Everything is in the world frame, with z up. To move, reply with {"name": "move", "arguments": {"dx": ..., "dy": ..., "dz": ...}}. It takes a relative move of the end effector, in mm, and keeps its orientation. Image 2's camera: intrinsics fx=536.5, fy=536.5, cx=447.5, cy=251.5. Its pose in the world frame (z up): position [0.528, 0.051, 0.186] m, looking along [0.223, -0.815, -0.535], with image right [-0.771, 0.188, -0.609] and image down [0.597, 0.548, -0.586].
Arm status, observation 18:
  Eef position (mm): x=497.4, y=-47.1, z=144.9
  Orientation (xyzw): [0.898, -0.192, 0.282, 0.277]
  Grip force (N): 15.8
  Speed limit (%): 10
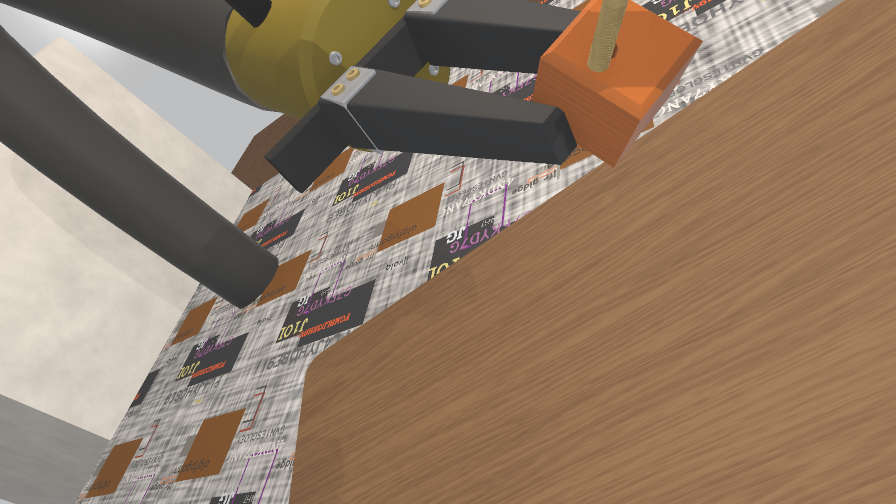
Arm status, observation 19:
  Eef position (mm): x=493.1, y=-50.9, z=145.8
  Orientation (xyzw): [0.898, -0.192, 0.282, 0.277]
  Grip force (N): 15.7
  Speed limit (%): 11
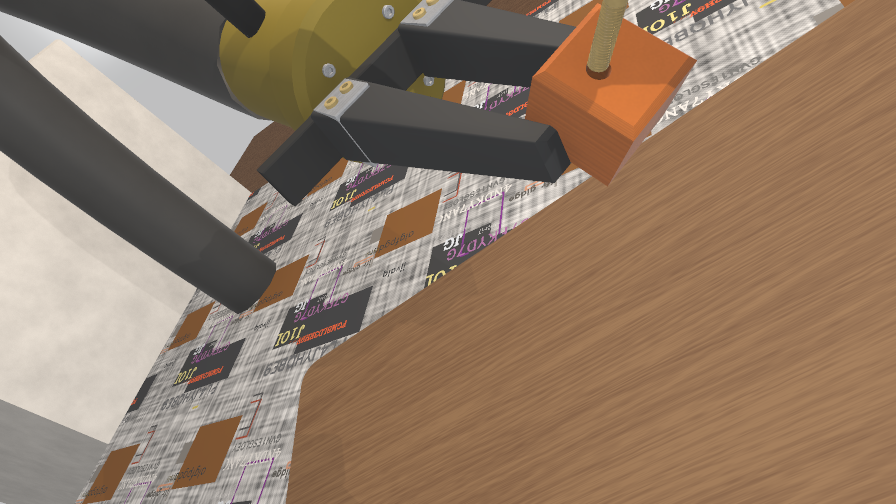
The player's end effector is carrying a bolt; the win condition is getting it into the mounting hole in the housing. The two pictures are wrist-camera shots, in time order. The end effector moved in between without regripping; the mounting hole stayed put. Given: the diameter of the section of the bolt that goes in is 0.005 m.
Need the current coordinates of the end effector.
x=493.1, y=-50.9, z=145.8
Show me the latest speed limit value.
11%
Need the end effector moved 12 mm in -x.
{"name": "move", "arguments": {"dx": -12.0, "dy": 0.0, "dz": 0.0}}
